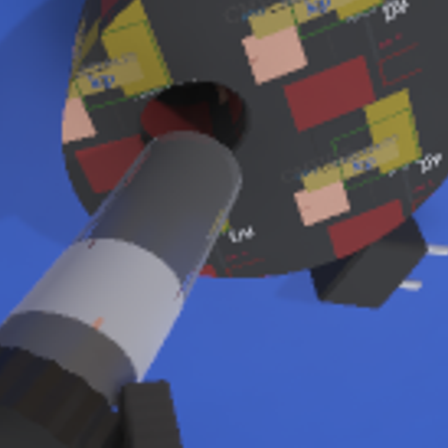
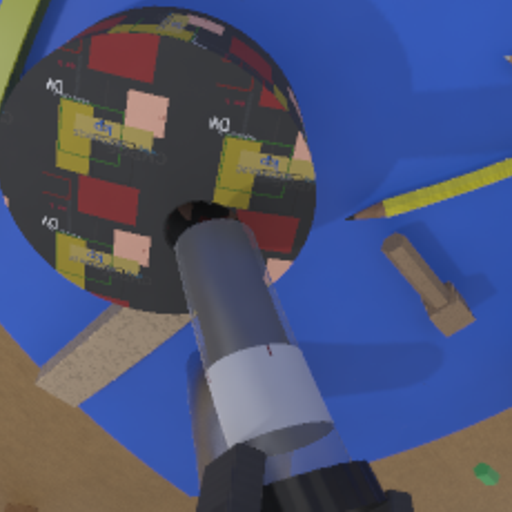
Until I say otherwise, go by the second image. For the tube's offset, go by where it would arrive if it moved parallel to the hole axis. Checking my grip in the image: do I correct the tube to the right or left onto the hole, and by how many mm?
Left, 3.7 mm

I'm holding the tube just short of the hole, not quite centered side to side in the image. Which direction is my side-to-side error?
Rightward.

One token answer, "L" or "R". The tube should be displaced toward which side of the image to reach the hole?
L

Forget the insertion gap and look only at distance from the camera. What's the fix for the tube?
Move it away from the camera.

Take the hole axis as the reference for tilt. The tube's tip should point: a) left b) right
b

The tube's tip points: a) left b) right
a

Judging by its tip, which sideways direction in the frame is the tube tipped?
Left

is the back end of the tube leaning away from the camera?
yes

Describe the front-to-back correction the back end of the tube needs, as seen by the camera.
Leaning toward the camera

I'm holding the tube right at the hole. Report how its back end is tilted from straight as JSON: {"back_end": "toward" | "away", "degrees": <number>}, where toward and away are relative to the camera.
{"back_end": "away", "degrees": 12}
